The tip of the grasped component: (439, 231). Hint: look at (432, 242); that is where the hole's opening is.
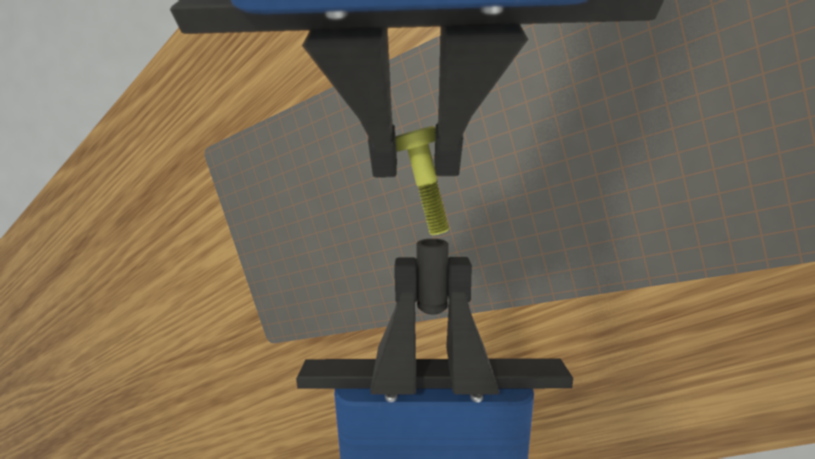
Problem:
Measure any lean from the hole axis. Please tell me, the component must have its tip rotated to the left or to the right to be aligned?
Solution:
To the left.
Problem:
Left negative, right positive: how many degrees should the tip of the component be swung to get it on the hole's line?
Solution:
-14°
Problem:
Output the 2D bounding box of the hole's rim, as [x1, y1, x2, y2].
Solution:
[420, 239, 443, 246]
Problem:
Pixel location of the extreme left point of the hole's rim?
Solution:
(420, 242)
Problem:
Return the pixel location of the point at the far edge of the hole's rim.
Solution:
(432, 239)
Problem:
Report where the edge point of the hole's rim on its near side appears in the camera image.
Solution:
(432, 246)
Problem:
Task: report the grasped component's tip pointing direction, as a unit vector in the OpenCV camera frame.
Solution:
[0.26, 0.93, 0.24]
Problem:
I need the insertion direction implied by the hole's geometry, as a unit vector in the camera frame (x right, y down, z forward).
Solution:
[0.02, 0.96, 0.27]
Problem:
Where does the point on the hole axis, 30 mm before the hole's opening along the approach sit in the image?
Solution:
(432, 163)
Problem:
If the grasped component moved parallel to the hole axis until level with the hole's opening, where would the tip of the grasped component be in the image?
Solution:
(439, 244)
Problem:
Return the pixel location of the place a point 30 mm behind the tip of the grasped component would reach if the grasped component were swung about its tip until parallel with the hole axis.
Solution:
(439, 148)
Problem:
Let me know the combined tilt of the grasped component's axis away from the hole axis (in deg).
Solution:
14 deg
